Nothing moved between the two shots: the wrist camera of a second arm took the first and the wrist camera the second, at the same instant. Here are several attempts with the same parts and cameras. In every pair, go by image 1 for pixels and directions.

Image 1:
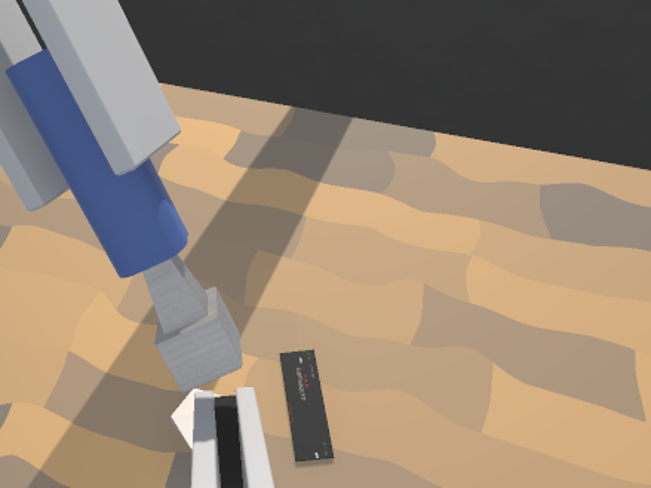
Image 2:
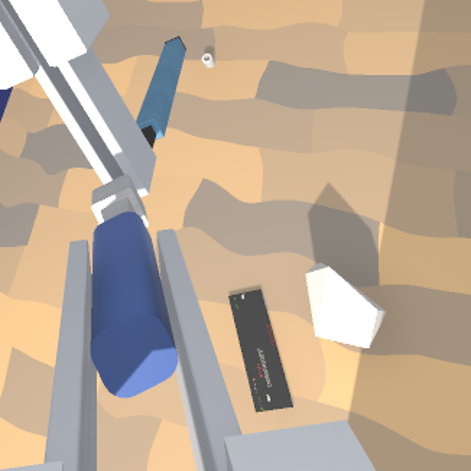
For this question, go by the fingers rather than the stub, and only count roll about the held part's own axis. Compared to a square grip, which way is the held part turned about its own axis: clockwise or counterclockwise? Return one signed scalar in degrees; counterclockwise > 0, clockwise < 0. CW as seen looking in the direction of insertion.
20
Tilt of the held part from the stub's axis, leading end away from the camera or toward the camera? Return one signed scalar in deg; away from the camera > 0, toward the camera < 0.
7
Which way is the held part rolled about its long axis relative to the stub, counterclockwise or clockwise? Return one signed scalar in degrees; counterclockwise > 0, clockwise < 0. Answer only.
-2
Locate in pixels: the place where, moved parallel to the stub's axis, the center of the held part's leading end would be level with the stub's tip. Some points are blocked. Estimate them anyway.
(217, 420)

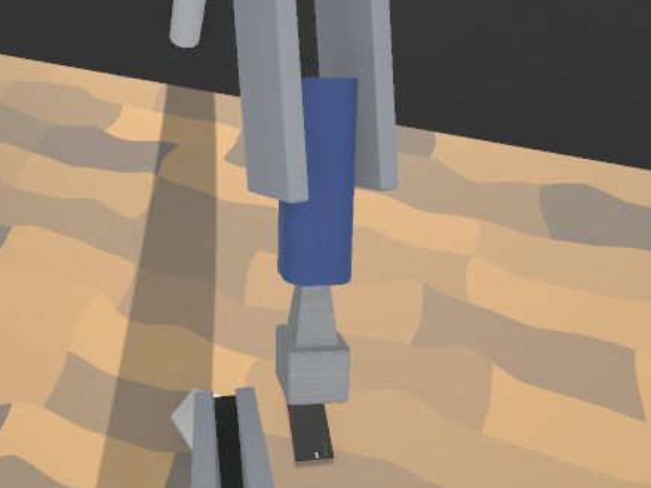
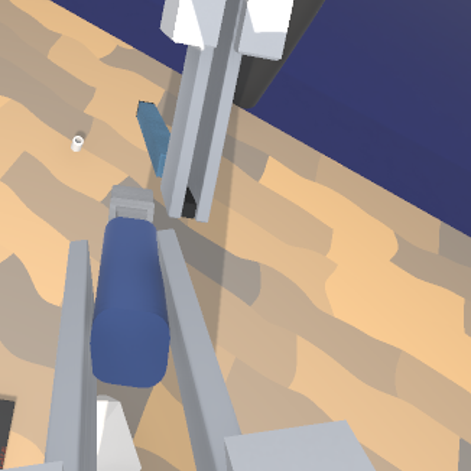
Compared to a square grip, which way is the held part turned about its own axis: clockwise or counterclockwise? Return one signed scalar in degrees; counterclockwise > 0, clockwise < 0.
-13
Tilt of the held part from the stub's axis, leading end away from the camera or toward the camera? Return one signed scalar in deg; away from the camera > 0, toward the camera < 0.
2
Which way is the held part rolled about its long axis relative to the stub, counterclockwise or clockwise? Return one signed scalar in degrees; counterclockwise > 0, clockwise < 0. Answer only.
4
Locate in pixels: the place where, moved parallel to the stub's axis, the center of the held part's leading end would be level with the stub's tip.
(310, 390)

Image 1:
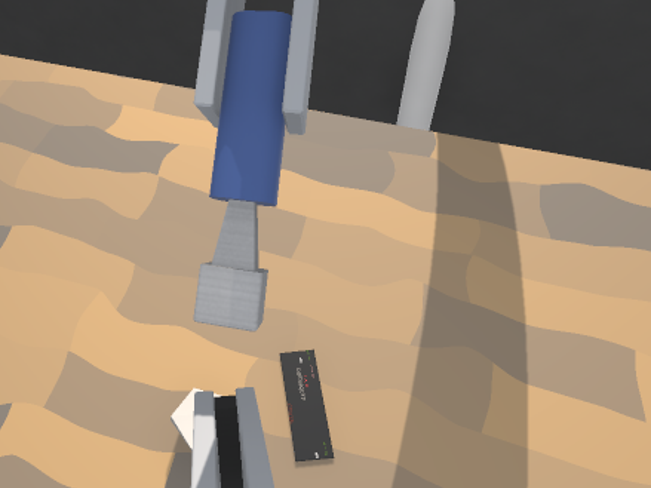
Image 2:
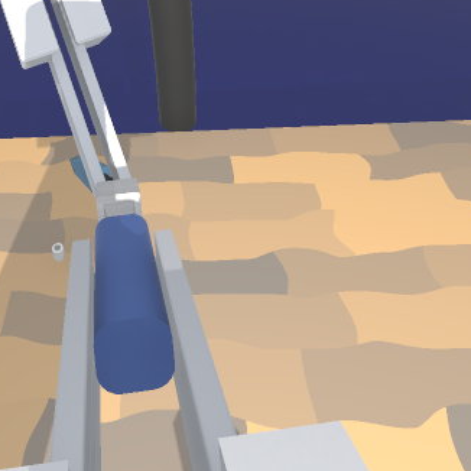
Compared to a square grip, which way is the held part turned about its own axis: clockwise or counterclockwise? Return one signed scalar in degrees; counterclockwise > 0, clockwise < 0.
0
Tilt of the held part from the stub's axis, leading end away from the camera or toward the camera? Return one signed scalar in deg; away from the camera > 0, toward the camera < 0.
-12
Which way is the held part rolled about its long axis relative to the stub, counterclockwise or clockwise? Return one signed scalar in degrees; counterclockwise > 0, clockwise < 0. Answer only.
-13
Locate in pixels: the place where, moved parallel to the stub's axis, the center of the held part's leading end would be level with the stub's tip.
(235, 403)

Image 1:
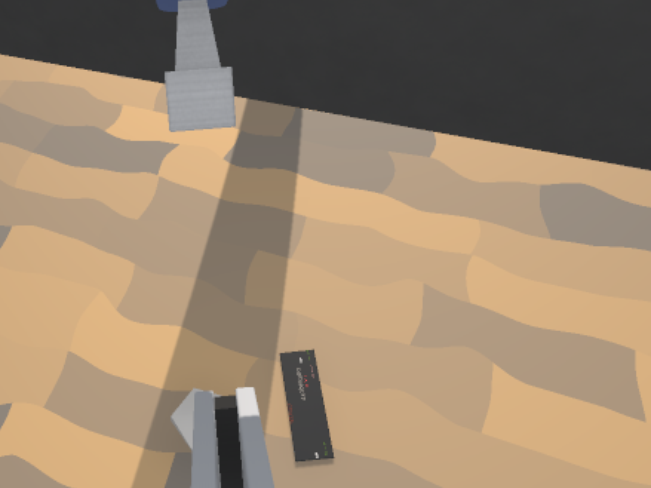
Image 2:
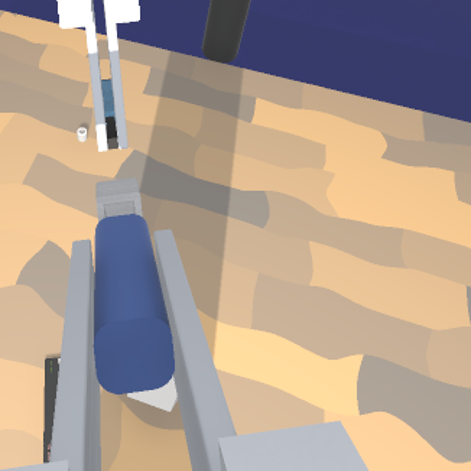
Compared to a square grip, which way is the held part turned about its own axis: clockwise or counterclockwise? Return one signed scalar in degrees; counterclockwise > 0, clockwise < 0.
0
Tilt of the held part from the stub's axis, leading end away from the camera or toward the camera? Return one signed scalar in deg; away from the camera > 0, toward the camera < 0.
0
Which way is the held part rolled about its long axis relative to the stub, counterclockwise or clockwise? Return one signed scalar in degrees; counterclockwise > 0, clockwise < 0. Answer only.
0
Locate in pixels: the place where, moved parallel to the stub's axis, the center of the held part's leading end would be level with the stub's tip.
(225, 402)
